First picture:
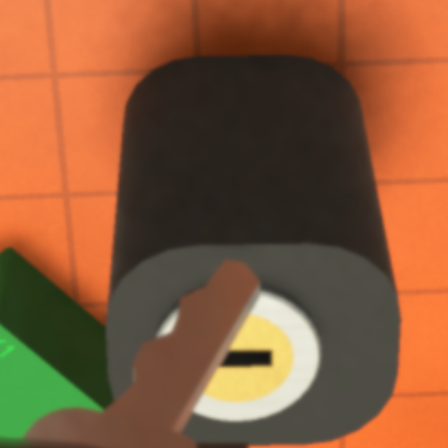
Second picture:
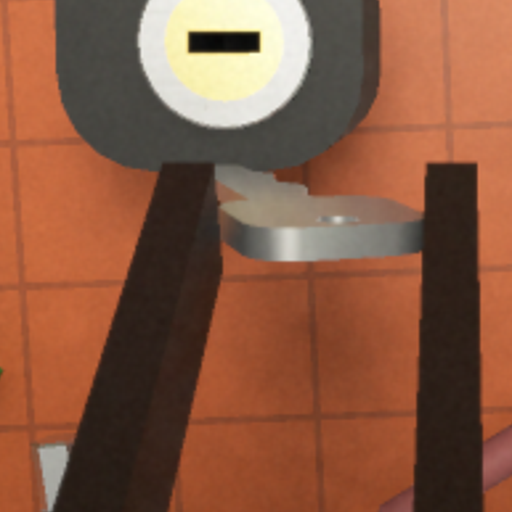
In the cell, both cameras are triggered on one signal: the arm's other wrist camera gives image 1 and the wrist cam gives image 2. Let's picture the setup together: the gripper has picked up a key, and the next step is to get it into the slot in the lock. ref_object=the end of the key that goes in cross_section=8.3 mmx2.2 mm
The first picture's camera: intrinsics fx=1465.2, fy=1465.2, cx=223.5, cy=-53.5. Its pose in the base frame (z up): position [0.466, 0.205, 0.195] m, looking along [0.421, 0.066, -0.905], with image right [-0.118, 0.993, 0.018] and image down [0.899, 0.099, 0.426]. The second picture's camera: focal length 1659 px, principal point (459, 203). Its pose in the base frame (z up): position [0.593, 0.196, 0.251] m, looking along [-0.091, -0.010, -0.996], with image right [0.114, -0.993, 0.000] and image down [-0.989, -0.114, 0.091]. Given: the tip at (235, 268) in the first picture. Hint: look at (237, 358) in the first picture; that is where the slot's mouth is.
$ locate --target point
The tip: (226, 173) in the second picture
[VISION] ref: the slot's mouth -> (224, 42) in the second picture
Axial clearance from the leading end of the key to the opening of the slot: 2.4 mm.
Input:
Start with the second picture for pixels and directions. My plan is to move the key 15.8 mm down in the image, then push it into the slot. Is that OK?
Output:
No. That move goes the wrong way. Swing the key's back end 21° left and 4° up in the image, pivoting on its tip. Move the key 15.8 mm up in the image. Then guide it straight in.
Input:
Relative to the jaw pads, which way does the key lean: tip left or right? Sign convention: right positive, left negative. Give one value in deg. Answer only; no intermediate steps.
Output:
-21
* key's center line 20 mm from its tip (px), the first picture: (173, 367)
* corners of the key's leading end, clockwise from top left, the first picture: (225, 259), (245, 263), (244, 278), (225, 274)
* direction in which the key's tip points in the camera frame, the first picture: [0.34, -0.34, 0.87]
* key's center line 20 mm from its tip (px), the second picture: (268, 197)
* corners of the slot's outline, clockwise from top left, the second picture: (186, 30), (261, 30), (261, 53), (187, 53)
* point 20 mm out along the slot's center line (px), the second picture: (198, 40)
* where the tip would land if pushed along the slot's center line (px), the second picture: (229, 172)
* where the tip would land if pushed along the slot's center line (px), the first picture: (234, 256)
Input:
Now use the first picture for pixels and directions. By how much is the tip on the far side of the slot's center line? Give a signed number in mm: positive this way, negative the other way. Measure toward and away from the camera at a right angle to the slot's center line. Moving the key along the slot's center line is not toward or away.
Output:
-15.8
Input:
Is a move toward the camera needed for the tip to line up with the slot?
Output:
no
